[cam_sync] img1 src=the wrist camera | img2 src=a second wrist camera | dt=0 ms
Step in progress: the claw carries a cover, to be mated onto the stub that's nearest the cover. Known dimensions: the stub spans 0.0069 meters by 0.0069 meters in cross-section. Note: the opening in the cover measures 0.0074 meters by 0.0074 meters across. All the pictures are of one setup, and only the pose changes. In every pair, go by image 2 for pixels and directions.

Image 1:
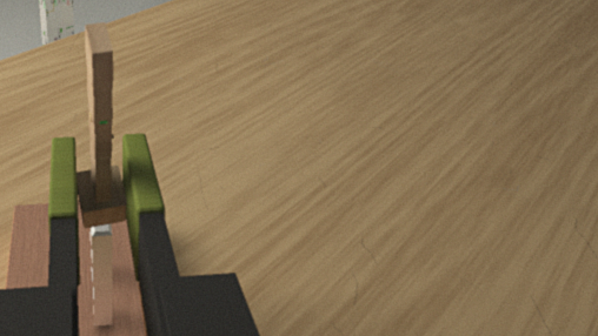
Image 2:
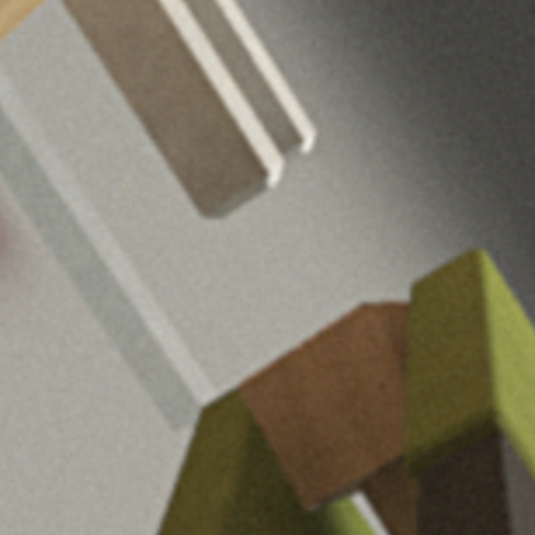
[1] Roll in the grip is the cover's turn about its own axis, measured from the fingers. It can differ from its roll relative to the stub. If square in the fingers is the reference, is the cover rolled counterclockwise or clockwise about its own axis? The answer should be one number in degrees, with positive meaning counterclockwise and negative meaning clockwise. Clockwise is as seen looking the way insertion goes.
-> +7
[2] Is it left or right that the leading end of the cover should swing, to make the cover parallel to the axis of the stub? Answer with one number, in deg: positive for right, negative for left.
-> -4
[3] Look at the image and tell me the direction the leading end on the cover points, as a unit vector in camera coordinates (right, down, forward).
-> [-0.47, -0.87, 0.13]

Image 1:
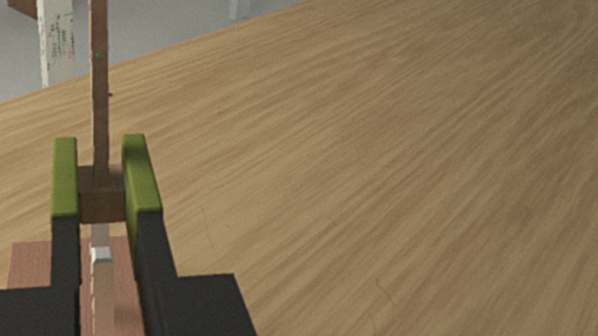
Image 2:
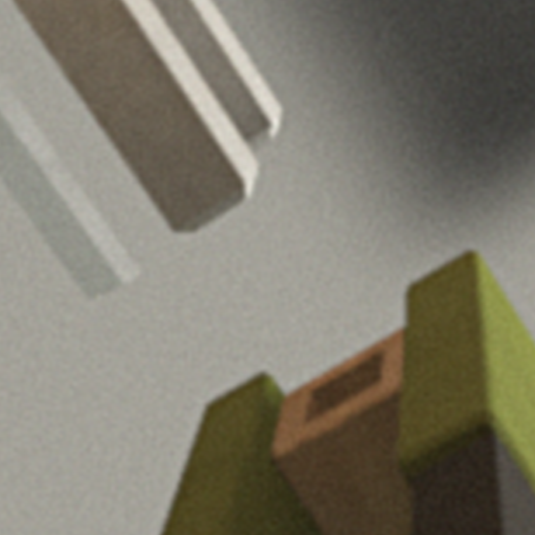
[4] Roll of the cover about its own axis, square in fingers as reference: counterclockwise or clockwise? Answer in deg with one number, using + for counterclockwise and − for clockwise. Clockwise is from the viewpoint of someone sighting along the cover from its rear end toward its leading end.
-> 0
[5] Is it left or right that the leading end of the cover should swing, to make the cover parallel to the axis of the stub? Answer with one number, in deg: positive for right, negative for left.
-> 0
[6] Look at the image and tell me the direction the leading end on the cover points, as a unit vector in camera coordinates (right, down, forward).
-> [-0.55, -0.78, -0.29]

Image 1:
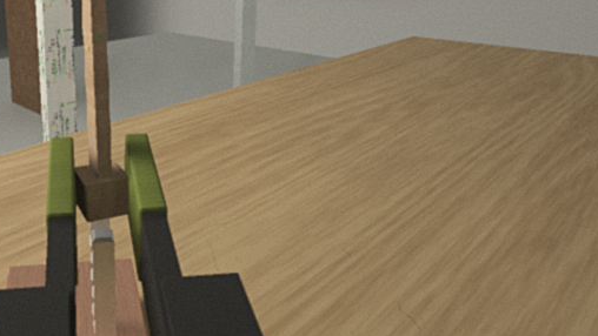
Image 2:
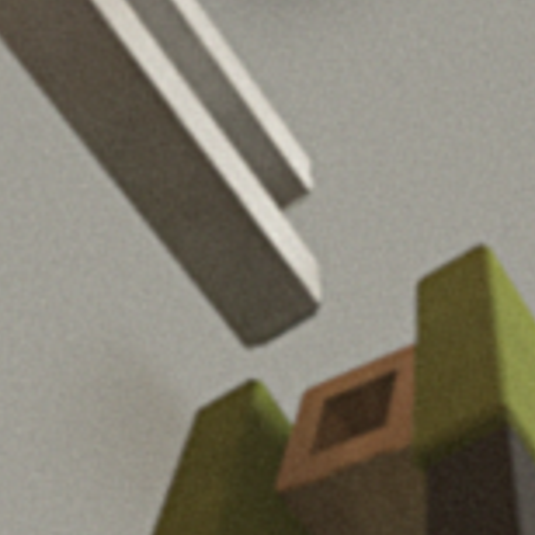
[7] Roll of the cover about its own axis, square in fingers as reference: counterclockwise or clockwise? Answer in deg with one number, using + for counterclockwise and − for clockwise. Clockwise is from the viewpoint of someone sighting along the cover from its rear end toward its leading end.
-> +14
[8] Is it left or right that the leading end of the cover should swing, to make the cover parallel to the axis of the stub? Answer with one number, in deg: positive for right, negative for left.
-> +1
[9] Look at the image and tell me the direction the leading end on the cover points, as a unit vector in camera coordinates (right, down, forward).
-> [-0.57, -0.68, -0.46]

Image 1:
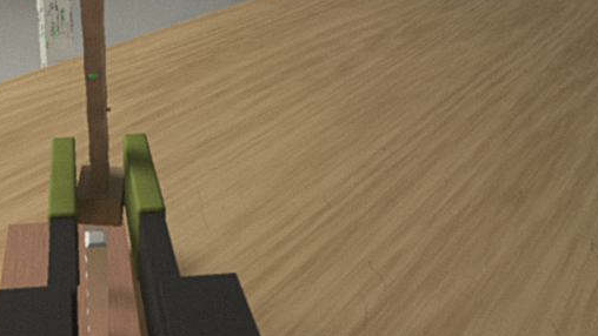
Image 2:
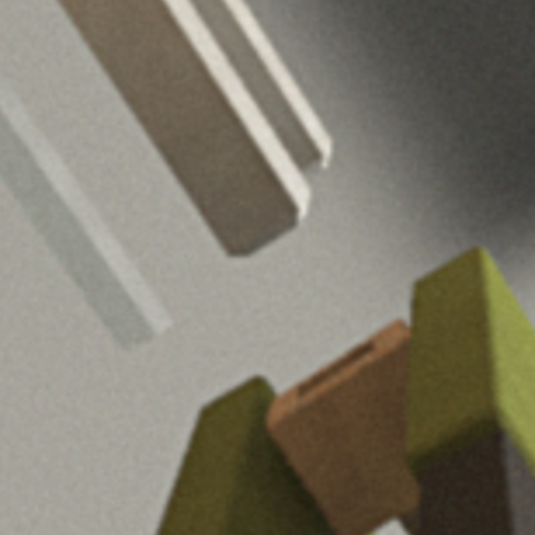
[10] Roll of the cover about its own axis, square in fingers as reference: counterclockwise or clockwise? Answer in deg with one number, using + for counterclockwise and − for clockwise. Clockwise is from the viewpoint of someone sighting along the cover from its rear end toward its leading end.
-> -10
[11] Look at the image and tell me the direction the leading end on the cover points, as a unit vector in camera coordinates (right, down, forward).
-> [-0.55, -0.82, -0.13]
